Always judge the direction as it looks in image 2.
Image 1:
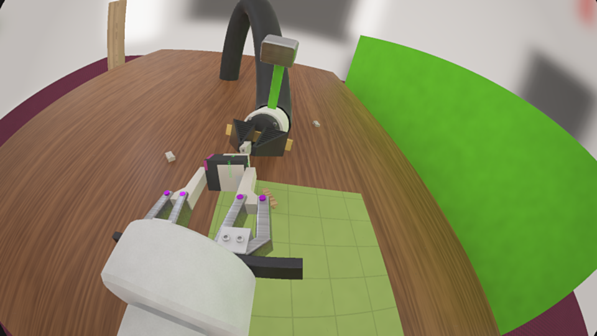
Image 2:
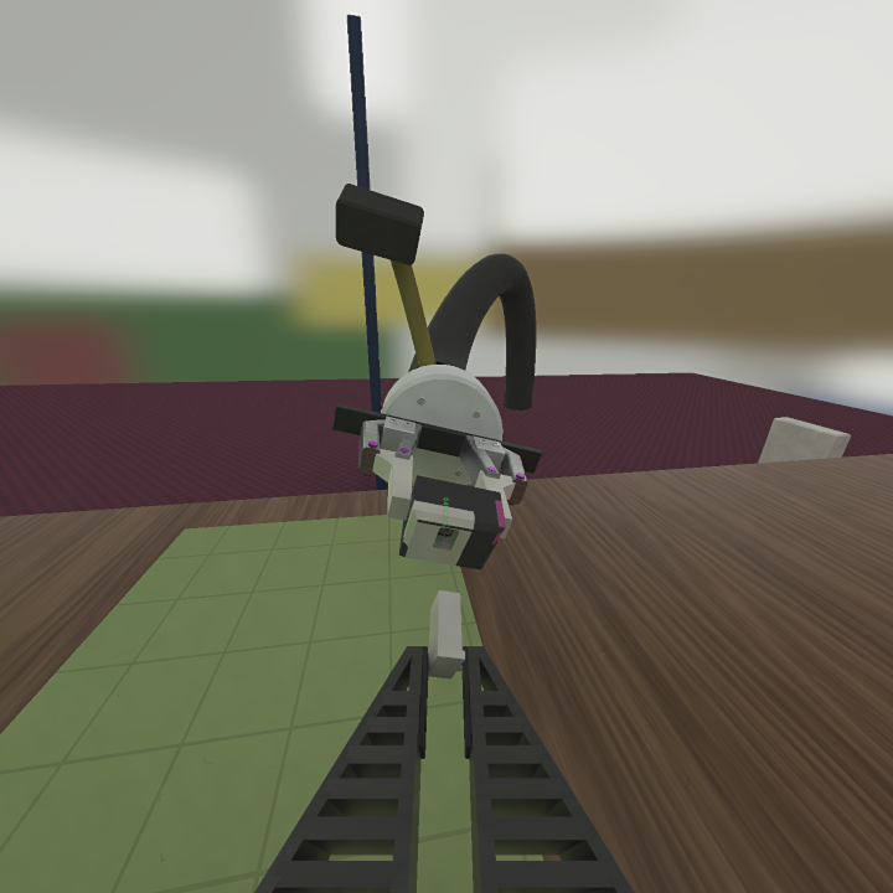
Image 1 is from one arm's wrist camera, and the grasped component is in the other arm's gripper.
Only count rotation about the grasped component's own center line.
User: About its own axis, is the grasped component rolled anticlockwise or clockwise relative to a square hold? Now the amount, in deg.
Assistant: Clockwise, 15 degrees
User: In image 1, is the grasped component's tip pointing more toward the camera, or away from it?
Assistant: Toward
